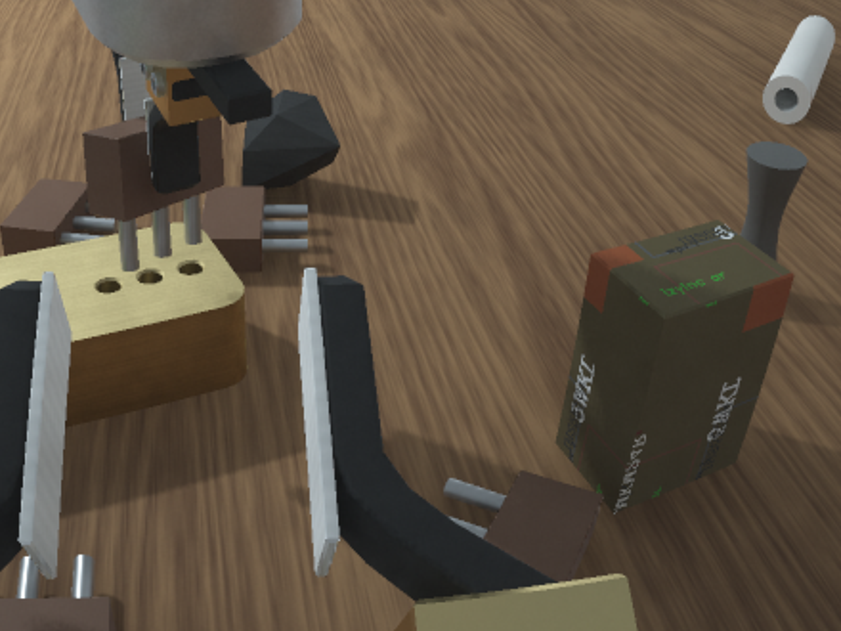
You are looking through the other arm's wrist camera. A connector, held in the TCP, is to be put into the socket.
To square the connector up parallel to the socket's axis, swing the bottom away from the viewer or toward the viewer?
Away
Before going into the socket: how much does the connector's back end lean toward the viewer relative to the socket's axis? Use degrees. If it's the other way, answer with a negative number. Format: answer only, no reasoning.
-11
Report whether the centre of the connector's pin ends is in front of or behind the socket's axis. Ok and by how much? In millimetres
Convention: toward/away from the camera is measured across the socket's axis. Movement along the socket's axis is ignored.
In front, 10.9 mm
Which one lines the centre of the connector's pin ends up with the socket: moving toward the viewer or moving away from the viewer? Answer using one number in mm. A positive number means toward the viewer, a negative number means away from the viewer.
-10.9
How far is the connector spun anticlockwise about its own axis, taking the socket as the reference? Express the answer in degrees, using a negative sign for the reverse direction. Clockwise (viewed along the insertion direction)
30
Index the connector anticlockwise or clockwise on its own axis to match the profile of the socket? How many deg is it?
Clockwise, 30°
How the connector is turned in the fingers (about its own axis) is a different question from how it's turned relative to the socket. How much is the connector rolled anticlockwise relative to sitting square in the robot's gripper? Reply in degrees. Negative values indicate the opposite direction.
29
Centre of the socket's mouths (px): (150, 276)
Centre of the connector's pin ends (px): (163, 254)
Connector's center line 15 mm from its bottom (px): (159, 200)
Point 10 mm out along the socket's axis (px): (147, 245)
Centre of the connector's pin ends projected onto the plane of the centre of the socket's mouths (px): (166, 296)
